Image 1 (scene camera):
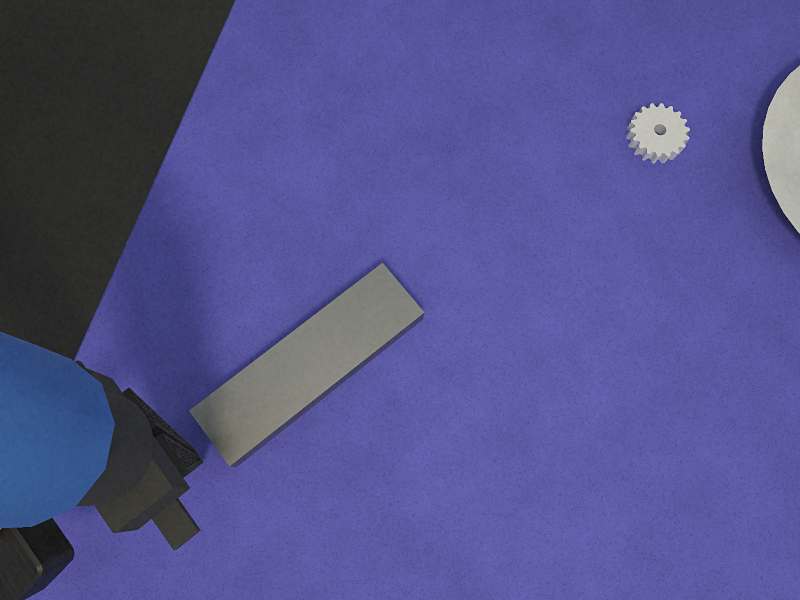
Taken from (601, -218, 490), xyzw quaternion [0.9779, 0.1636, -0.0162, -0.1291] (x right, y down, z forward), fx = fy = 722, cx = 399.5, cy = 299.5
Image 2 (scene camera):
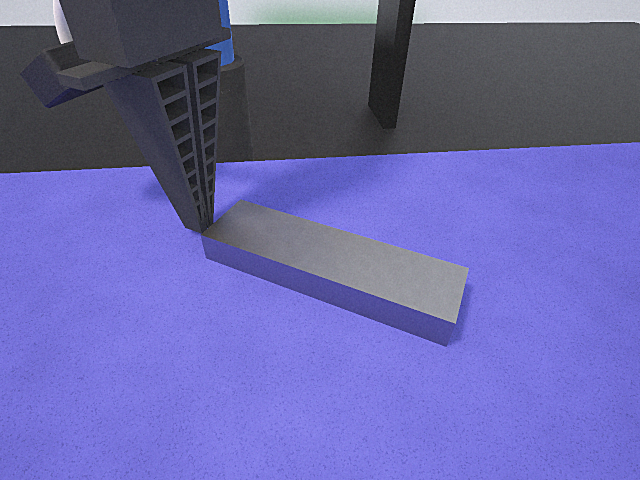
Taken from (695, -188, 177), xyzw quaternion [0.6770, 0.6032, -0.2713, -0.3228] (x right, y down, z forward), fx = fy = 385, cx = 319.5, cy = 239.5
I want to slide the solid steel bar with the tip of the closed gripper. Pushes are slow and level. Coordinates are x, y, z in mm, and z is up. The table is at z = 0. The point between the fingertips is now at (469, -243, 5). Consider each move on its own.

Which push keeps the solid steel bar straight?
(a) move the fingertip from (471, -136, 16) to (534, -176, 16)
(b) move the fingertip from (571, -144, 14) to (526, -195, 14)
(b)
